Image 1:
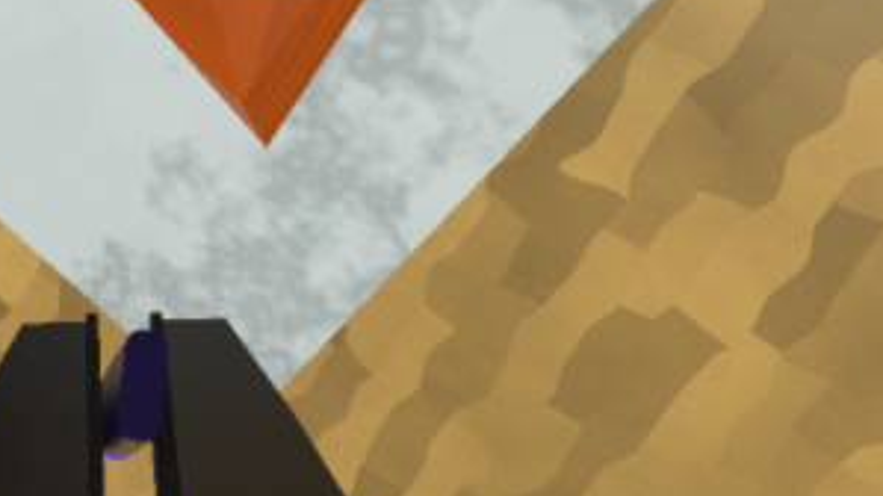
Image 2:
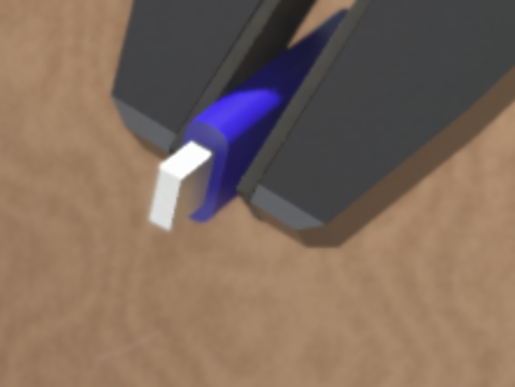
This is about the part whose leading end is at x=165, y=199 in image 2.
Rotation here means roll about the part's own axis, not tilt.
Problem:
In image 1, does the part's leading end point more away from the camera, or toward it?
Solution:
away

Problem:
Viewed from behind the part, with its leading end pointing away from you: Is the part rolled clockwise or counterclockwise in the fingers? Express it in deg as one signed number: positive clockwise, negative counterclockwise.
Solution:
8

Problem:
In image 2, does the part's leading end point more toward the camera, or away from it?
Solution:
toward
